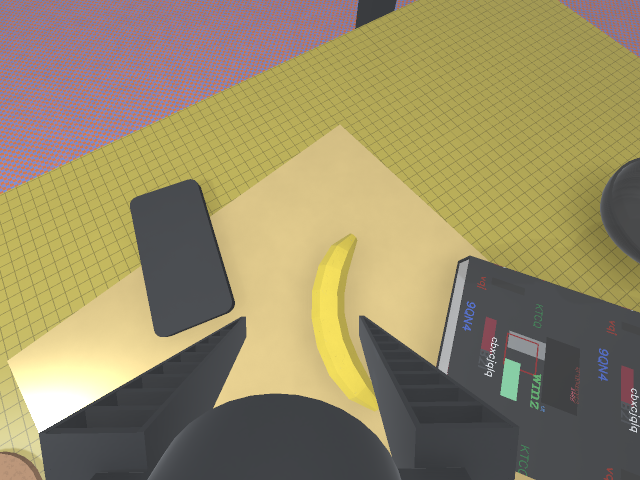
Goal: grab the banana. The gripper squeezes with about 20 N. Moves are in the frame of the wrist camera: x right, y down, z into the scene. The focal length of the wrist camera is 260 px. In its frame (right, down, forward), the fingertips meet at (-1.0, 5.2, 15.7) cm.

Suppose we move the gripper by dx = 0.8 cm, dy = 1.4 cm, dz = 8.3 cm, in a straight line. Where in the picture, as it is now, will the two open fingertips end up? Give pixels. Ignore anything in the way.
(279, 312) and (353, 311)

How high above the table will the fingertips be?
3.3 cm

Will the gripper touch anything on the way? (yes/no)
no
